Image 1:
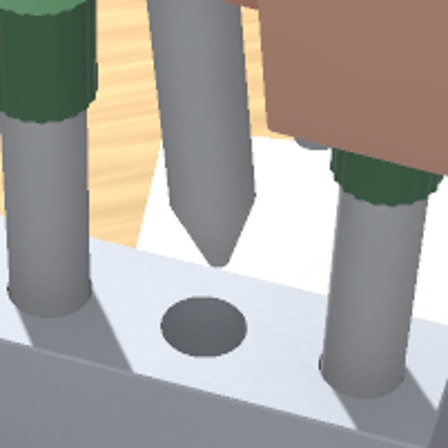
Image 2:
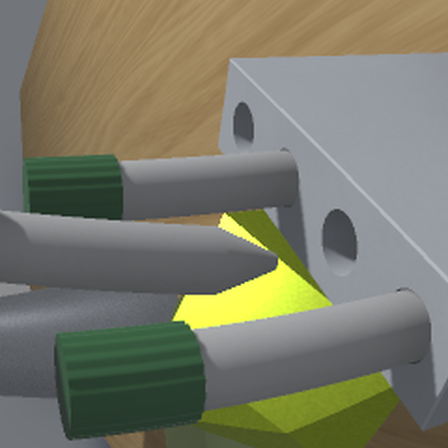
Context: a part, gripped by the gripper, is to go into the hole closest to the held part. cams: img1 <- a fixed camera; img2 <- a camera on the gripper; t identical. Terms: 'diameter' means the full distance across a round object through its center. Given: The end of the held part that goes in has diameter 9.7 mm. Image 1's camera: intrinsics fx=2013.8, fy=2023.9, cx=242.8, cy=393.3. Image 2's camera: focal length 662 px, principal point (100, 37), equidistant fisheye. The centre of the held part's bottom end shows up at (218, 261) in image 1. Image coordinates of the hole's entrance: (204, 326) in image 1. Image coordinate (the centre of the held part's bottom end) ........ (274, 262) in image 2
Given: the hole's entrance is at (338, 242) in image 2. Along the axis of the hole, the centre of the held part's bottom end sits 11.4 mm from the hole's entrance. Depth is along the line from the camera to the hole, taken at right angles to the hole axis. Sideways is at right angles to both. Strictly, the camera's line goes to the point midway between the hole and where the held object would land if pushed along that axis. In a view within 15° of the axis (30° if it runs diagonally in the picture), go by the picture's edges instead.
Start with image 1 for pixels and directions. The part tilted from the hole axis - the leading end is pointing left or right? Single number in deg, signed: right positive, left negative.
7

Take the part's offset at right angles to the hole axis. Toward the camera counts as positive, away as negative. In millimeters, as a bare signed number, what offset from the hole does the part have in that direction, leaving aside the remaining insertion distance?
0.9

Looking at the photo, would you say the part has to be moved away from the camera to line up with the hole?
Yes

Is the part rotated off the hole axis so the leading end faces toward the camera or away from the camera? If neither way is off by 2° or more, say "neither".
toward

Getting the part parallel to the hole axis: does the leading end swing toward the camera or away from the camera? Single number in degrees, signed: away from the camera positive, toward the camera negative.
6
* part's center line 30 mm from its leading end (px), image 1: (196, 29)
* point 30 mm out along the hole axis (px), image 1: (211, 128)
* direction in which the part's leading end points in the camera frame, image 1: [0.07, 0.76, 0.65]
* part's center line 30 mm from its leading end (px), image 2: (60, 252)
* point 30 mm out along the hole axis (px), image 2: (145, 267)
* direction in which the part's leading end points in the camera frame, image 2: [0.99, 0.10, 0.09]
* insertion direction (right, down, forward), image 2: [0.98, -0.01, 0.20]
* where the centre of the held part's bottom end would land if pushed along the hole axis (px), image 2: (343, 251)
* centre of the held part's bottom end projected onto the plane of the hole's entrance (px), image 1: (215, 332)

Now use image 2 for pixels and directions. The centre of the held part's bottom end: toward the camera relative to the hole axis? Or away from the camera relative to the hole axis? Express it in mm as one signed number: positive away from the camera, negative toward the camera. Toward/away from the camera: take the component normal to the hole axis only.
-0.9

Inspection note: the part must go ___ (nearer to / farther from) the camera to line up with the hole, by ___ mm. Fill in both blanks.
Farther from, 0.9 mm
